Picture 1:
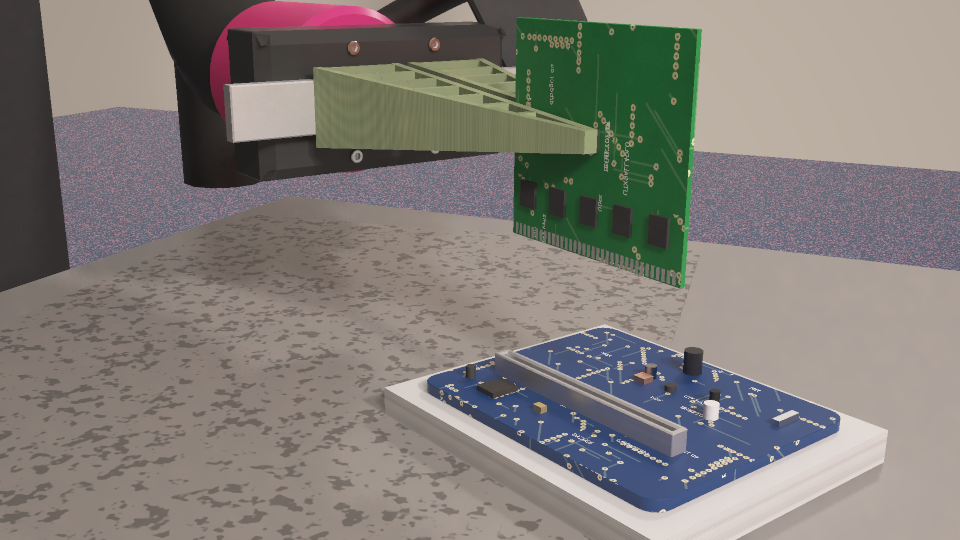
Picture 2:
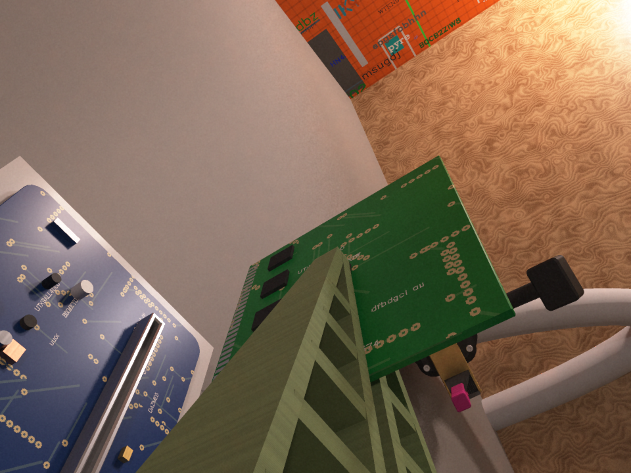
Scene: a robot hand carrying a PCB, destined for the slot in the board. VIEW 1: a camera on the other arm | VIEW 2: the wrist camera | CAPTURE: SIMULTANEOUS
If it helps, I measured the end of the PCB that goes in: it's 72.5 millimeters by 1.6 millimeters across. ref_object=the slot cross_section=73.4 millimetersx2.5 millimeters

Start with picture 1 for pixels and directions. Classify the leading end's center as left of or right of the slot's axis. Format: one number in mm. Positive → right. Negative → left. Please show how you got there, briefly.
Leading end at (590, 257), slot at (582, 387)
Gap along the axis ≈ 40.5 mm
Pushed straight in, it lands at (585, 385)
Its miss has a component of 3.2 px right
Scale that way ≈ 3.31 px/mm
Offset = 3.2 / 3.31 = 1.0 mm
Answer: 1.0
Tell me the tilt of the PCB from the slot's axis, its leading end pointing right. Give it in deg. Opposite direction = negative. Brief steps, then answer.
Leading end at (590, 257)
50 mm back along its center line: (597, 85)
If it were straight, that would be at (597, 85)
The difference has a component of 0.0 px left
At about 3.6 px/mm, that's 0.0 / 3.6 = 0.0 mm
Its back end leans asin(0.0 / 50) = 0° that way
Answer: 0
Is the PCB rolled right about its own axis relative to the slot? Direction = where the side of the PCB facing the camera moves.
no
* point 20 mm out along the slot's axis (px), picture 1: (585, 325)
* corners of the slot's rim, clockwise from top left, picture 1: (503, 353), (509, 352), (676, 426), (670, 429)
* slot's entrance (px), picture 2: (119, 404)
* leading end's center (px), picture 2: (227, 341)
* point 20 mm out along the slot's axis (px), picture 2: (171, 376)
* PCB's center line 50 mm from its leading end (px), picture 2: (397, 249)
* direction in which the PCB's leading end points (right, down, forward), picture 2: [-0.82, 0.48, 0.31]
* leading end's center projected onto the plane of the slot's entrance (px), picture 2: (115, 401)
